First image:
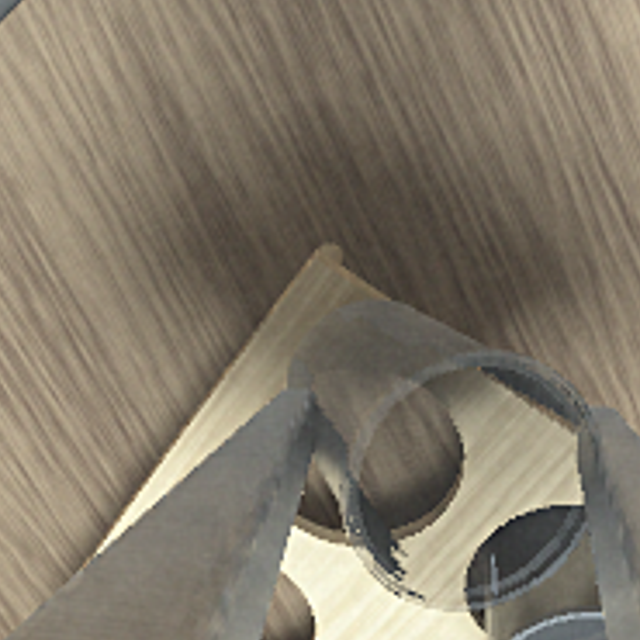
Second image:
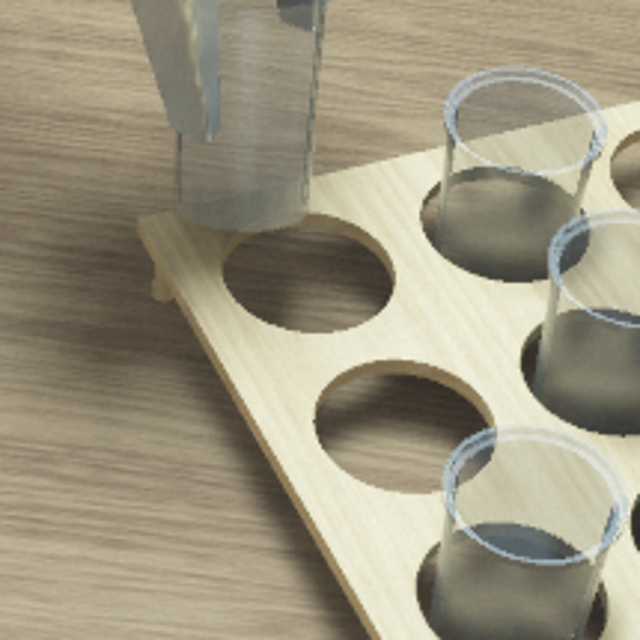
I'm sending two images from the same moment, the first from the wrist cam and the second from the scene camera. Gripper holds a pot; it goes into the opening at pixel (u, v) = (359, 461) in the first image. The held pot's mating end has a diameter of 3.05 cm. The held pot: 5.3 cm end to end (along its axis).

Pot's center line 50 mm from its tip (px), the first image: (471, 479)
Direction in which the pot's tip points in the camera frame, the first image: [-0.37, -0.20, 0.91]

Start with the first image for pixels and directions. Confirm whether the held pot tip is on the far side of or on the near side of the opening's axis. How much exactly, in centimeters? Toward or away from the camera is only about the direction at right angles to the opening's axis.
Near side, 2.02 cm
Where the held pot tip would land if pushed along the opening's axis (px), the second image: (238, 229)
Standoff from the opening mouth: 0.72 cm
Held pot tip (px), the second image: (240, 206)
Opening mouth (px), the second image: (308, 271)

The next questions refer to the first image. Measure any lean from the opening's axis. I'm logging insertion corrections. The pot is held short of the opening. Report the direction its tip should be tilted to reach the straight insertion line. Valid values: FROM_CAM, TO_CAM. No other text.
TO_CAM

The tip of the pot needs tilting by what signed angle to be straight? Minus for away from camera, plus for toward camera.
+13°

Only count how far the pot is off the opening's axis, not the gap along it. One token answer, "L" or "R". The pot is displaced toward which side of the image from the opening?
R

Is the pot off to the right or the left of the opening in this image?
The right
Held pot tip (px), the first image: (372, 385)

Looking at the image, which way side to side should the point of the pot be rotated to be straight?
Right

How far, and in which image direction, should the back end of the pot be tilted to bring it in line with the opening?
16° to the left
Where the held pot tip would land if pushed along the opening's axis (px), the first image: (373, 366)
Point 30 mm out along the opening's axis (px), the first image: (354, 555)
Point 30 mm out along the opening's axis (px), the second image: (322, 172)
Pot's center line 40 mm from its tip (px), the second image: (248, 38)

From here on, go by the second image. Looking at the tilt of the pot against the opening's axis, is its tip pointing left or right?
Right
